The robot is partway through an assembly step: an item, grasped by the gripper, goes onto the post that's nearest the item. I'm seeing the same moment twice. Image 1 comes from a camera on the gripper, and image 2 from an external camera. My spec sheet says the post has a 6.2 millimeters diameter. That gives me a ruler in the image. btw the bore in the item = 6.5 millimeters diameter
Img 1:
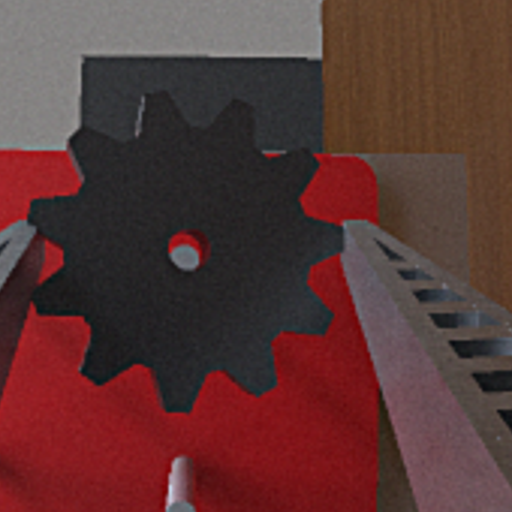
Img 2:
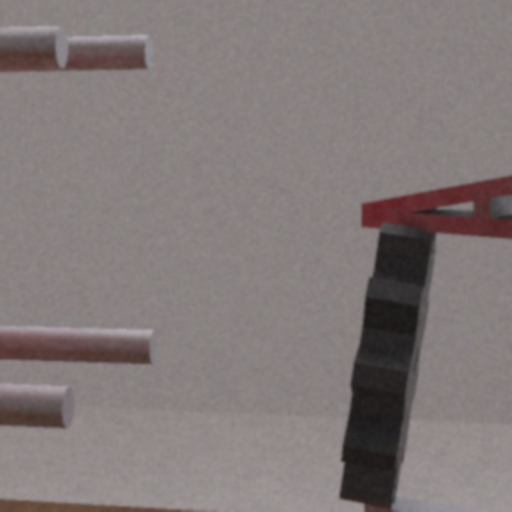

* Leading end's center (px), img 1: (181, 253)
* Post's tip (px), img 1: (184, 260)
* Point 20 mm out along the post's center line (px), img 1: (183, 253)
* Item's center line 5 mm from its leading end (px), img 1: (186, 251)
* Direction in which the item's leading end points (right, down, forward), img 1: [-0.15, 0.26, 0.95]
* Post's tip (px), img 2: (153, 347)
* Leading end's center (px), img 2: (365, 354)
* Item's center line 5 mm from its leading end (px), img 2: (393, 359)
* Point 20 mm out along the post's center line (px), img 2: (262, 350)
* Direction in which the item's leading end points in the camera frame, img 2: [-0.96, -0.15, 0.24]
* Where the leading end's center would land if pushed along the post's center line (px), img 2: (152, 348)
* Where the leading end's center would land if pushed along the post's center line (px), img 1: (184, 265)
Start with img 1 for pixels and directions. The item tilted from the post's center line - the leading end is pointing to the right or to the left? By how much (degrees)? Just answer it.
Left, 9°
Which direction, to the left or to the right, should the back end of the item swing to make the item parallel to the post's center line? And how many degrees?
Left, 9°
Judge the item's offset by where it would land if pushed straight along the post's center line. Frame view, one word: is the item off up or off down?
down
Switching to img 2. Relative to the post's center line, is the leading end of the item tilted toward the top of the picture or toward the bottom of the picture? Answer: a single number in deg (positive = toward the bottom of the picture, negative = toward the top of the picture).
-8
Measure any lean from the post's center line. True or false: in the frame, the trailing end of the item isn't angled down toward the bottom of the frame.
False
